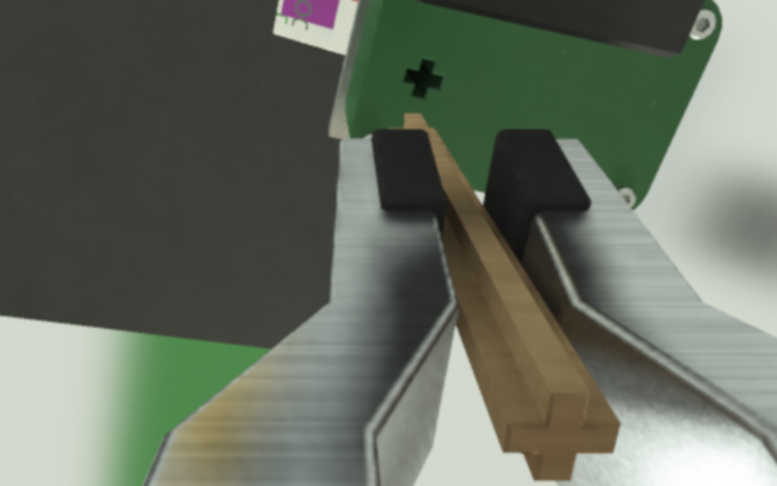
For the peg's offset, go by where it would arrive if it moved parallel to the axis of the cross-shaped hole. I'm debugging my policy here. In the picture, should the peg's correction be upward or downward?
Upward
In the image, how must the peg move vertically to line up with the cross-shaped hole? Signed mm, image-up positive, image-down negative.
+3.8 mm
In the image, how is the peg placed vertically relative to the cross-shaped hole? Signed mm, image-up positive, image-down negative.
-3.8 mm
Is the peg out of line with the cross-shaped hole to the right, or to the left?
left
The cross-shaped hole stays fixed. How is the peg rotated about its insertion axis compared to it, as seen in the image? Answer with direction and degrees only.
counterclockwise 12 degrees
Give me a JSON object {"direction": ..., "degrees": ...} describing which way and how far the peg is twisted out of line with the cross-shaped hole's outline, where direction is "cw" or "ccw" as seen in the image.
{"direction": "ccw", "degrees": 12}
